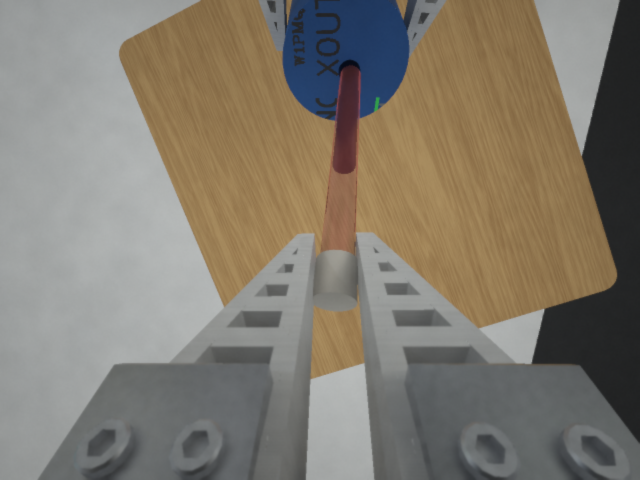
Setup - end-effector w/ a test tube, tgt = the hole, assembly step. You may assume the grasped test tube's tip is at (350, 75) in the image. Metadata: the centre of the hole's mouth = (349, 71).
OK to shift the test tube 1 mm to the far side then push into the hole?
Not yet. That move goes the wrong way. Swing the test tube's tail end 5° right, pivoting on its tip. Shift the test tube 1 mm to the near side. Then guide it straight in.

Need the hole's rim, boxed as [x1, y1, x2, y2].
[338, 59, 360, 82]

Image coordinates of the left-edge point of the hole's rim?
(338, 73)

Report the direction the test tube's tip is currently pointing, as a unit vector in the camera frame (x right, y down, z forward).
[0.09, -0.81, 0.57]

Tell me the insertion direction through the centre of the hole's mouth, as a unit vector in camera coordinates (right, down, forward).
[0.01, -0.82, 0.57]

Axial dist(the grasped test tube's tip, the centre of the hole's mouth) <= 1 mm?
yes

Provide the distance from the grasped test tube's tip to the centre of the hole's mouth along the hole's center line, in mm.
0 mm

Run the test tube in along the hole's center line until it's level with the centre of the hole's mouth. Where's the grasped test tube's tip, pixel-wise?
(350, 74)

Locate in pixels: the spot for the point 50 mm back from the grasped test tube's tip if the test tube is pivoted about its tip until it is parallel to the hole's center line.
(357, 155)

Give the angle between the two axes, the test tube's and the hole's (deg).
5°
